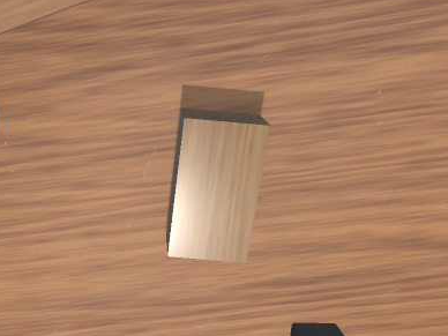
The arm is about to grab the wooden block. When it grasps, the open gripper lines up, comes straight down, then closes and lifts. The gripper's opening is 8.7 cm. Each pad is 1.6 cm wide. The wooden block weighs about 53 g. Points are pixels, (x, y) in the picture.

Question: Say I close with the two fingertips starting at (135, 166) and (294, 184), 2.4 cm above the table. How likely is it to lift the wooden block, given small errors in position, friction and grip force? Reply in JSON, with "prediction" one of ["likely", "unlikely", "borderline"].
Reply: {"prediction": "borderline"}
